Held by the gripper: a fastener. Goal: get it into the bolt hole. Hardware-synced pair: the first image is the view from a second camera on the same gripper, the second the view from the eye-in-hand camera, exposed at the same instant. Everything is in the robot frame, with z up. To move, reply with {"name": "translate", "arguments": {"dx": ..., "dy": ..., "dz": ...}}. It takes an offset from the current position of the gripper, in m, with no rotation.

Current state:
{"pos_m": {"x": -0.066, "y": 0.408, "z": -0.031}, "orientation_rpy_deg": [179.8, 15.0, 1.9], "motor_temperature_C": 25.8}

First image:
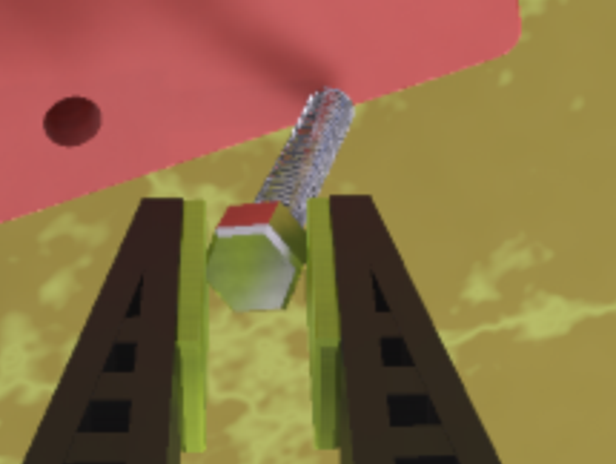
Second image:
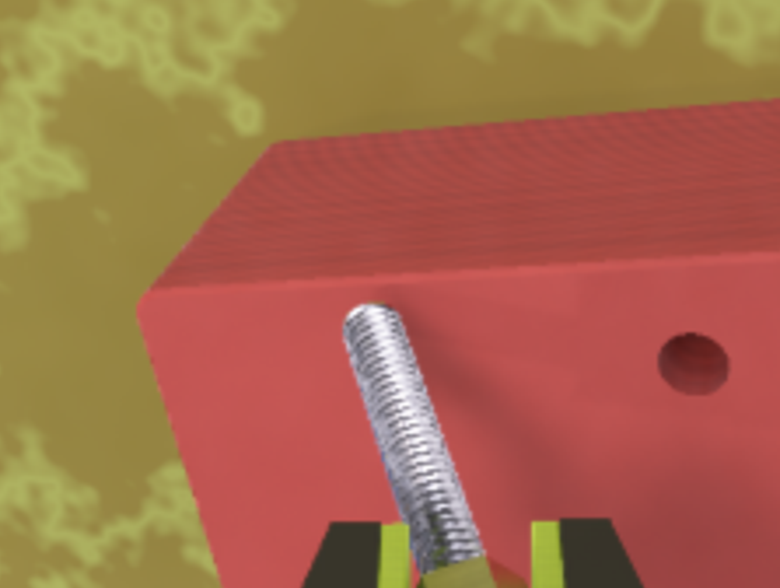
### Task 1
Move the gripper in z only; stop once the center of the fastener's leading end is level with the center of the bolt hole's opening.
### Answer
{"name": "translate", "arguments": {"dx": 0.000, "dy": 0.000, "dz": -0.003}}
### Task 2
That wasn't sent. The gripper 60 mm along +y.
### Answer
{"name": "translate", "arguments": {"dx": 0.000, "dy": 0.060, "dz": 0.000}}
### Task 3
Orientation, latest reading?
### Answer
[179.8, 15.0, 1.9]
